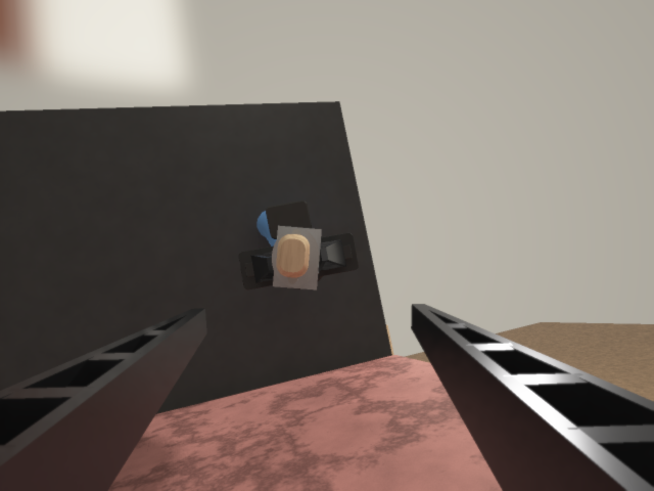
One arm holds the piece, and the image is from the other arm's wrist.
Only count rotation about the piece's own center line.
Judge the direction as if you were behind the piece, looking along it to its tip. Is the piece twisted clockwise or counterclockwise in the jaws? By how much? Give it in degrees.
counterclockwise, 15.0 deg
